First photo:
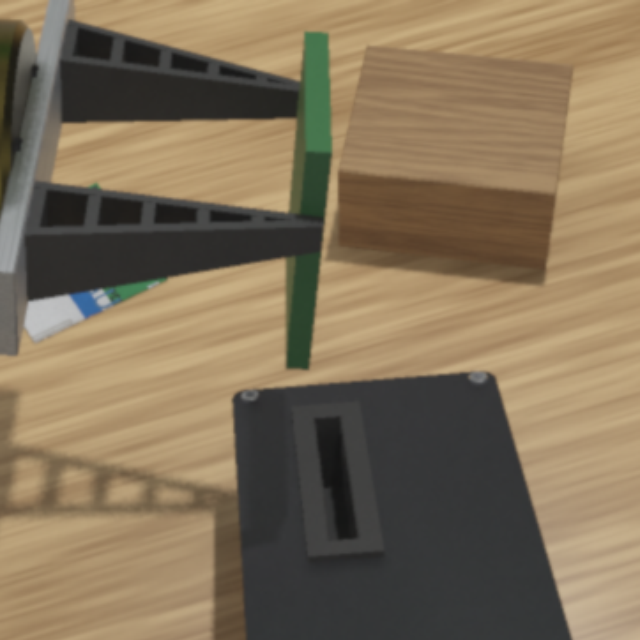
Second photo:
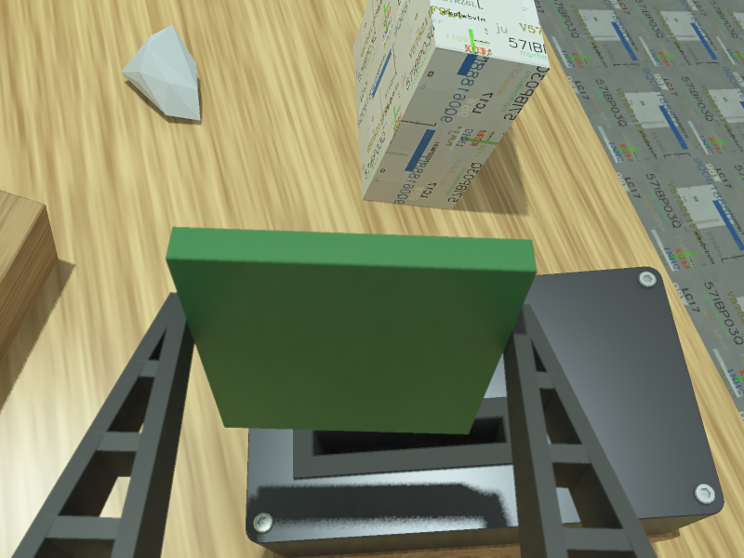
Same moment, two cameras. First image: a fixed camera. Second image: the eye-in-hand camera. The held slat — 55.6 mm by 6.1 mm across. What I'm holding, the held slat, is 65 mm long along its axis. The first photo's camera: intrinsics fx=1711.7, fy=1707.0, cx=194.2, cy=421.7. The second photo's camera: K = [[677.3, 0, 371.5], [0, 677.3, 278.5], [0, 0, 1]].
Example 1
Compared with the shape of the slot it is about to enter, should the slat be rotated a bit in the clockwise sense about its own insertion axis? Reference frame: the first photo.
No
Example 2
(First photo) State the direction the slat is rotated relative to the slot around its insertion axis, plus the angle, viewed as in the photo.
clockwise, 3°
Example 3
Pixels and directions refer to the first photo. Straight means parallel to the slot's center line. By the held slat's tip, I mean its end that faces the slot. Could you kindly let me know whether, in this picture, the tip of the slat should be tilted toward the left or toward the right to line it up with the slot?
The tip should be tilted toward the right.
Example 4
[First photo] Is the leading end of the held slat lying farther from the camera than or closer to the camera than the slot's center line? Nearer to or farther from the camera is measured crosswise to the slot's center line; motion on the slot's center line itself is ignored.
Farther
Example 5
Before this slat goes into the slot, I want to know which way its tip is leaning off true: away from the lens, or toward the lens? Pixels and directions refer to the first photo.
Away from the lens
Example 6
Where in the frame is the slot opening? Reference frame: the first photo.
(335, 474)
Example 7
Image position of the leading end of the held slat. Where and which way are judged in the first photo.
(297, 302)
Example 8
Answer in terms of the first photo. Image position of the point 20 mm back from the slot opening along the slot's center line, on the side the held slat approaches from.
(332, 414)
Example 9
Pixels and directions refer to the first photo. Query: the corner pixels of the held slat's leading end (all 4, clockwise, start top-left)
(285, 241), (308, 242), (309, 370), (285, 369)
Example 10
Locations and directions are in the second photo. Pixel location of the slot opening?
(408, 436)
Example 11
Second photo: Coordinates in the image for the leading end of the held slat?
(347, 418)
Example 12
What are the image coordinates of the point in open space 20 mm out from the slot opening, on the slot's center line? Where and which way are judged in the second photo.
(406, 417)
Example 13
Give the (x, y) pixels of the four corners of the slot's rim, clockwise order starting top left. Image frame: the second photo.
(313, 430), (502, 417), (506, 441), (313, 455)
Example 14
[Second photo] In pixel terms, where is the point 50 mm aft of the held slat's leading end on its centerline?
(351, 301)
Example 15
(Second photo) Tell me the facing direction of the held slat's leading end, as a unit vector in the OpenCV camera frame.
[-0.04, 0.57, 0.82]
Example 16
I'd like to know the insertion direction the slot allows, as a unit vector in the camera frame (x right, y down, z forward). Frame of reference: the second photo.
[0.08, 0.46, 0.89]
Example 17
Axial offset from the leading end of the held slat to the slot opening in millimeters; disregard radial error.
47.6 mm
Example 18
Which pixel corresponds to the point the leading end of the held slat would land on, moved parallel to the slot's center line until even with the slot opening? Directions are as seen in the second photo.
(364, 463)
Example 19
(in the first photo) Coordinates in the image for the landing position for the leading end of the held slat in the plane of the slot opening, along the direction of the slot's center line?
(306, 448)
